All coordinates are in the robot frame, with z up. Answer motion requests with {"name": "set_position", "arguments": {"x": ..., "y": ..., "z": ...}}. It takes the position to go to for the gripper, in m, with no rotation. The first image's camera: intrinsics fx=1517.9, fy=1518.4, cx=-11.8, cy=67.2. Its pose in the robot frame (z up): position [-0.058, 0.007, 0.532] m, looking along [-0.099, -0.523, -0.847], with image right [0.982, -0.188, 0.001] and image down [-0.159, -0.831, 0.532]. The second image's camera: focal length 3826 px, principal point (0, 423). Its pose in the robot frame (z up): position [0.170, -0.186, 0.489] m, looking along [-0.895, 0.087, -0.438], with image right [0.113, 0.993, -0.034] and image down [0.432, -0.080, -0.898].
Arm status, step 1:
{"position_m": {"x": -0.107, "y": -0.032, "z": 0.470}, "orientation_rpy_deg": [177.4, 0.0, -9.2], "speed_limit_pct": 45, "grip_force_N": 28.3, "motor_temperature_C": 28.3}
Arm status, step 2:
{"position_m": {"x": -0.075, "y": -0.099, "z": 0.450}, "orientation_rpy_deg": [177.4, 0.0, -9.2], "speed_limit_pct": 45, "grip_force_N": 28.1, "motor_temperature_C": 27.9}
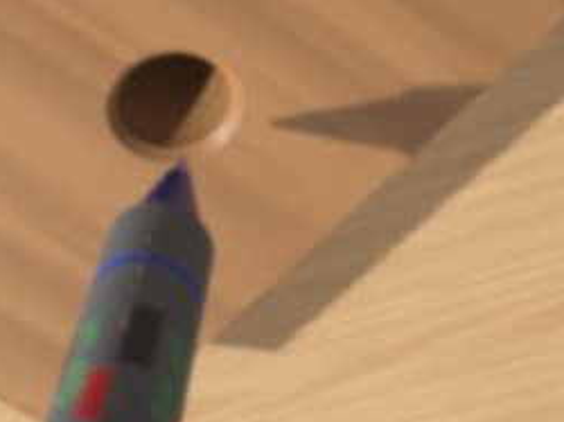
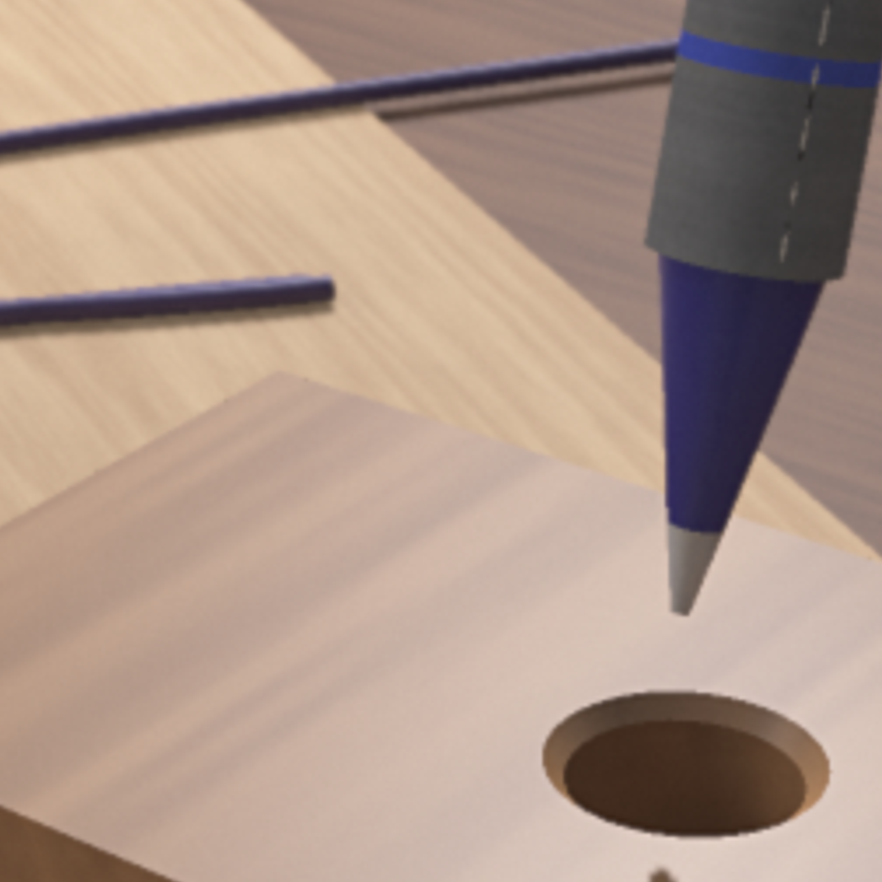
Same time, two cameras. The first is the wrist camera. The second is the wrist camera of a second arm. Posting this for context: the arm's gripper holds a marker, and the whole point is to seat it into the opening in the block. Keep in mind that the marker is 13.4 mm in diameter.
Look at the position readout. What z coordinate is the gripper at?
0.450
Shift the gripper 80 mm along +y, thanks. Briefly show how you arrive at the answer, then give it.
Now at {"x": -0.075, "y": -0.099, "z": 0.450}
Move by {"x": 0.000, "y": 0.080, "z": 0.000}
x: -0.075 + 0.000 = -0.075
y: -0.099 + 0.080 = -0.019
z: 0.450 + 0.000 = 0.450
Final answer: {"name": "set_position", "arguments": {"x": -0.075, "y": -0.019, "z": 0.450}}
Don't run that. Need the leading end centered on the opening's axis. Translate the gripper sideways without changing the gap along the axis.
{"name": "set_position", "arguments": {"x": -0.075, "y": -0.098, "z": 0.450}}
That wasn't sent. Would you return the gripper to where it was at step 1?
{"name": "set_position", "arguments": {"x": -0.107, "y": -0.032, "z": 0.470}}
